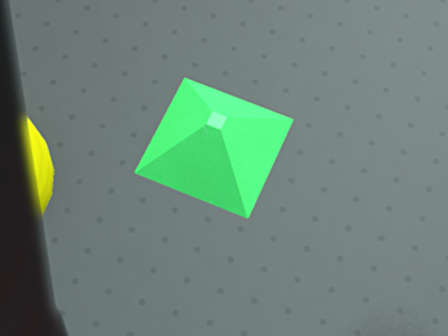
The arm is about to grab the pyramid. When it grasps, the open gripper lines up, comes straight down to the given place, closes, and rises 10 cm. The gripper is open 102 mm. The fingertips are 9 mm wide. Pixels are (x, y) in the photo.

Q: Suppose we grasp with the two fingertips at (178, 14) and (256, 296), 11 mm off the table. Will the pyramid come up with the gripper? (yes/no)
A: no
